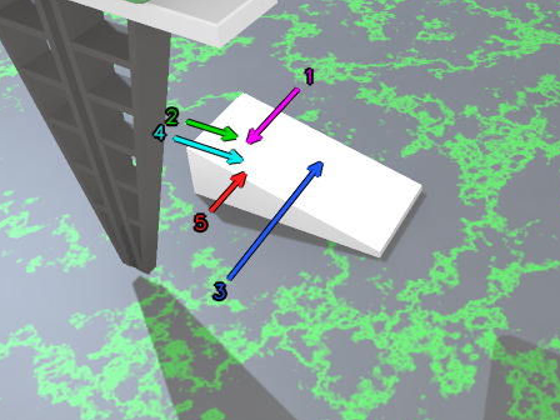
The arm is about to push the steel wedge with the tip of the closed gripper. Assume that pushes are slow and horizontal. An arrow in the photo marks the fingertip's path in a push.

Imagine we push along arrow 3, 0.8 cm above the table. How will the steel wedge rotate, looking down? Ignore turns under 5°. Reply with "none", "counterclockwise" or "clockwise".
counterclockwise
